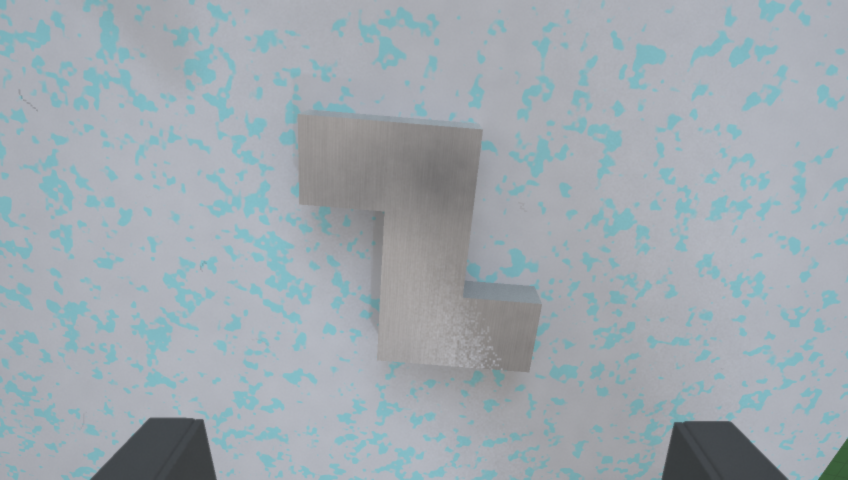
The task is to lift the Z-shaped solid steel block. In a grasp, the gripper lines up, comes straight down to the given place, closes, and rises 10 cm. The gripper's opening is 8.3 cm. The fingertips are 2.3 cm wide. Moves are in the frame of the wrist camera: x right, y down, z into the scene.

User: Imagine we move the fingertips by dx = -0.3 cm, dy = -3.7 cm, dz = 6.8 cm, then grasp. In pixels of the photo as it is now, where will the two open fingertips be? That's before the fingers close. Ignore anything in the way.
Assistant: (297, 258) and (549, 257)

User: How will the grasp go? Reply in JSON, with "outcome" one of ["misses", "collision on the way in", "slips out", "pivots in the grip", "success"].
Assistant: {"outcome": "misses"}
